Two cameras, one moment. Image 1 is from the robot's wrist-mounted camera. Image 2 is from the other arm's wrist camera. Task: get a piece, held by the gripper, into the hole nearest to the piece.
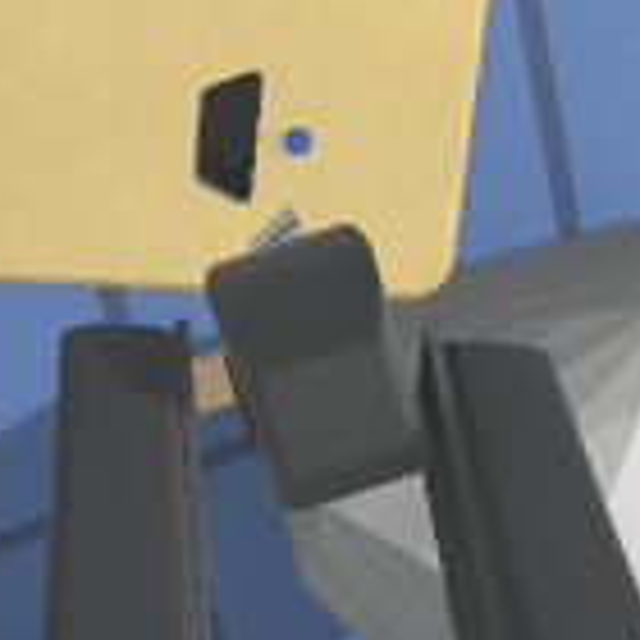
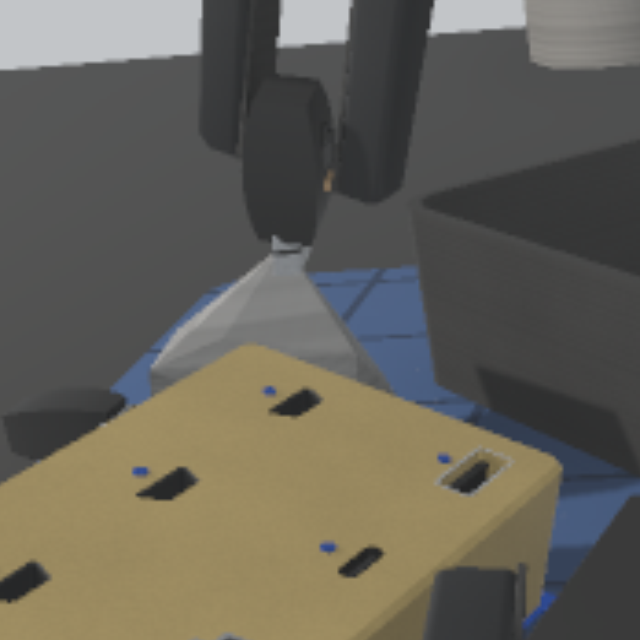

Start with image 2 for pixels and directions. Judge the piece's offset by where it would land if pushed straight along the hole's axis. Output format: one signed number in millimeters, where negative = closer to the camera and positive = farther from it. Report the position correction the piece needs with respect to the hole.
-1.5
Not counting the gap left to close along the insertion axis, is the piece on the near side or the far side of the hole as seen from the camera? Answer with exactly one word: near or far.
far
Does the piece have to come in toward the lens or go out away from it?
in
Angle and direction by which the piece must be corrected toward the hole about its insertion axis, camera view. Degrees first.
21° clockwise
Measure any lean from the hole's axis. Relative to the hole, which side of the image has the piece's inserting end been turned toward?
Right
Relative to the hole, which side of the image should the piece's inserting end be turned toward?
Left
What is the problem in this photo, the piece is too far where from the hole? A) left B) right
A
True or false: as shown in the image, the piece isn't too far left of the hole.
False
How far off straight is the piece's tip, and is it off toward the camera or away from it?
7°, away from the camera
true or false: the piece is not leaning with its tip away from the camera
false
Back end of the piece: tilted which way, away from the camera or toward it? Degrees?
Toward the camera, 7°
